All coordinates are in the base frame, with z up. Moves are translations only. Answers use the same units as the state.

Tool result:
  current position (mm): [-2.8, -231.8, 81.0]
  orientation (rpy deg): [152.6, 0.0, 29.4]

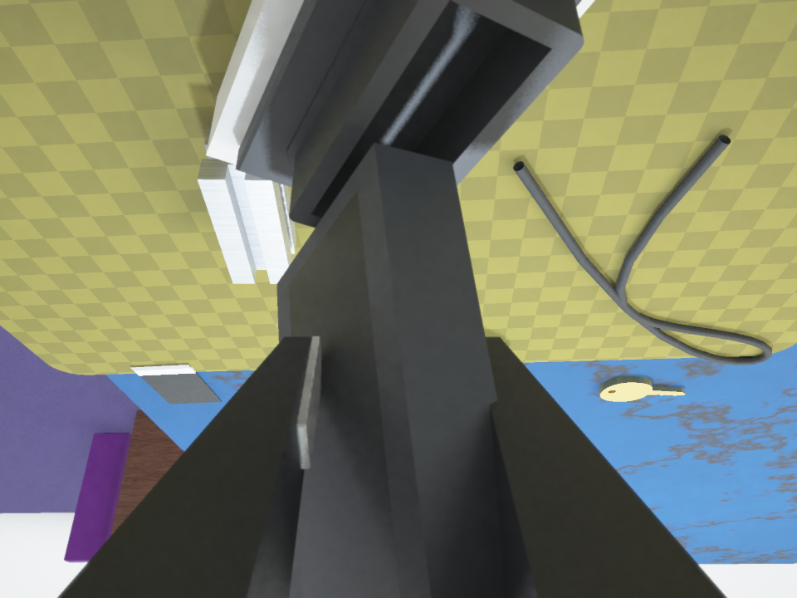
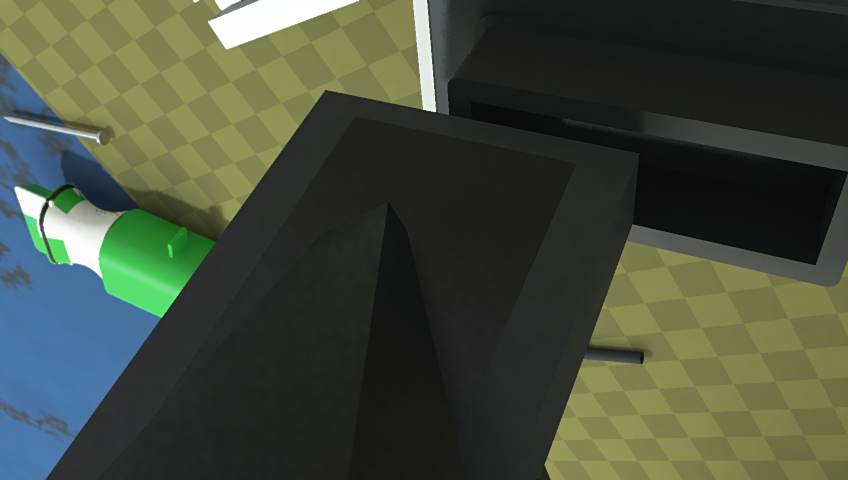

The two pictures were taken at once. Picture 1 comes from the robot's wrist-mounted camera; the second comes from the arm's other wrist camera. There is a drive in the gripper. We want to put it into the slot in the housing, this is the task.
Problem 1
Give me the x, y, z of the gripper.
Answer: [-2.8, -231.8, 81.0]
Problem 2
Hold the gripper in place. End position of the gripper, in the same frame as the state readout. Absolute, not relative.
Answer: [-2.8, -231.8, 81.0]
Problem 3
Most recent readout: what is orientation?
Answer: [152.6, 0.0, 29.4]
